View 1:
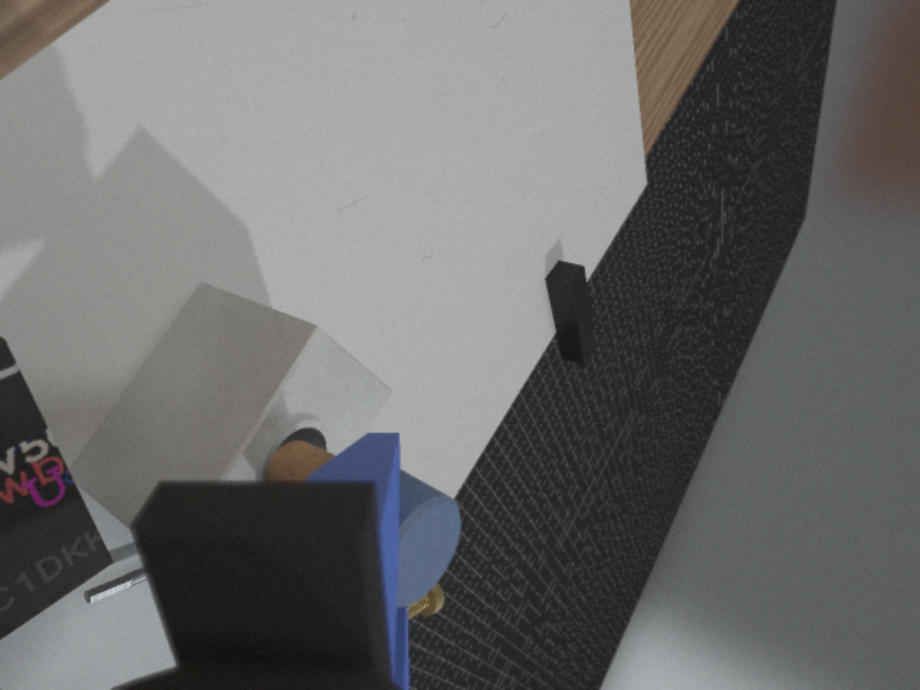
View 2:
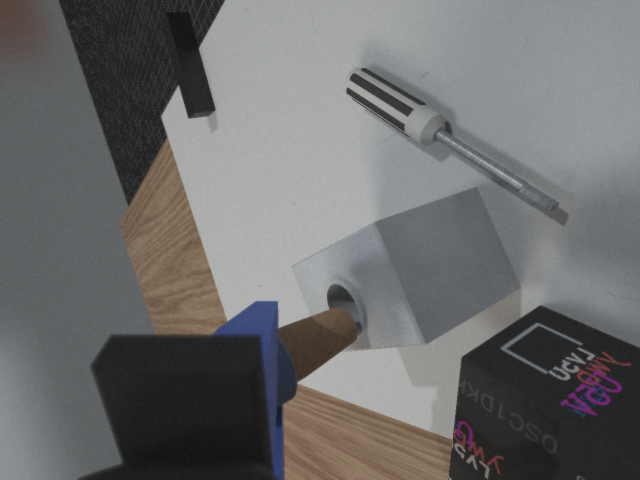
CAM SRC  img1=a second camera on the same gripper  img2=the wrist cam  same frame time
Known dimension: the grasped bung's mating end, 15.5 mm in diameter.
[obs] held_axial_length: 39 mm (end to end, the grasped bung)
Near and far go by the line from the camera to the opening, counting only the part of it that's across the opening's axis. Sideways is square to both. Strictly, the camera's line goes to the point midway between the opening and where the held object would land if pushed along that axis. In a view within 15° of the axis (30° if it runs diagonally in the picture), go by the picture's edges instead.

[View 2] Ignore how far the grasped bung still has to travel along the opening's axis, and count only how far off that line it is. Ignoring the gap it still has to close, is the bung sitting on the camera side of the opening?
Yes
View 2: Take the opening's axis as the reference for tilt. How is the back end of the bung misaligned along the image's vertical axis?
Tilted down
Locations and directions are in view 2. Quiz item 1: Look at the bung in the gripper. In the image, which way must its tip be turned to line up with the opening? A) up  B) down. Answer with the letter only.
B
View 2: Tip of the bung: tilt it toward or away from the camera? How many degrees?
Toward, 2°
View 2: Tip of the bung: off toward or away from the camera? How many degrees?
Away, 2°
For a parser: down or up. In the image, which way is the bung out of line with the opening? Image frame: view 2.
down
